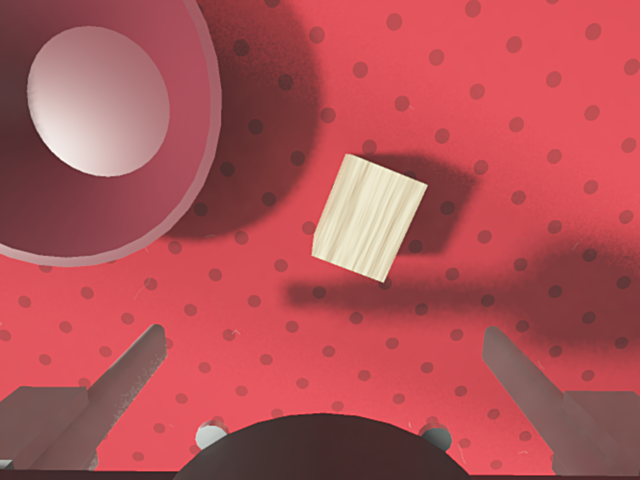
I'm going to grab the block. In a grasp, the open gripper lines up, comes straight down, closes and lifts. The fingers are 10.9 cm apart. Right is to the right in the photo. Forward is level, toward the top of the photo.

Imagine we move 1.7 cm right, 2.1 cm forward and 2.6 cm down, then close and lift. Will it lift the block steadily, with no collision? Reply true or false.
false

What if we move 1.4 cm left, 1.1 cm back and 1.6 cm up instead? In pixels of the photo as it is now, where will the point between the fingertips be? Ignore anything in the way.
[278, 398]

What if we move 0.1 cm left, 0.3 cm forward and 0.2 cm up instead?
[321, 336]

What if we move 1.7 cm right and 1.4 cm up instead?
[377, 363]

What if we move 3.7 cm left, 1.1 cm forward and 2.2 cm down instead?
[231, 288]
